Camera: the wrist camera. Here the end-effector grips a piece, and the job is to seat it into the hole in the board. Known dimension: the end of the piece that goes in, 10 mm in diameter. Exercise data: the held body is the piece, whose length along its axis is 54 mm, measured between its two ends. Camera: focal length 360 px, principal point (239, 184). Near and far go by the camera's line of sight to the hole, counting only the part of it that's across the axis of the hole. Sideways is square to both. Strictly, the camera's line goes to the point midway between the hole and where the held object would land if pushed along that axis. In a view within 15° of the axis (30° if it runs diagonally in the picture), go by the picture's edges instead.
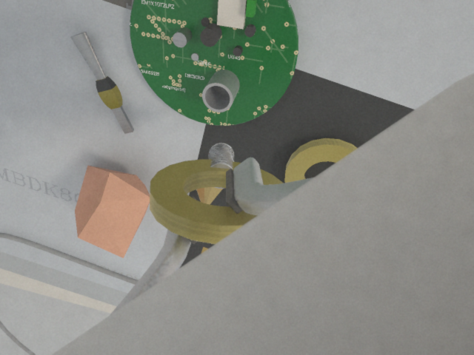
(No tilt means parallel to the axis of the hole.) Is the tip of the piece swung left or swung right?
It's swung left.
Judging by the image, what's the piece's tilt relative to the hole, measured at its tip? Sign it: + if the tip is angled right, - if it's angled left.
-7°
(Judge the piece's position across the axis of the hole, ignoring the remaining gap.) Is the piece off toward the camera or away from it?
away
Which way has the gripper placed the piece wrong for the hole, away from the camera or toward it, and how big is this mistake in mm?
Away from the camera, 7.8 mm.
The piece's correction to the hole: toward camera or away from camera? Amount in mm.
Toward camera, 7.8 mm.
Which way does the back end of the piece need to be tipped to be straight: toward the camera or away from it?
The back end needs to be tipped away from the camera.
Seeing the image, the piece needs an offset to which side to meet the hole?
The left
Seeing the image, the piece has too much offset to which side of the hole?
The right
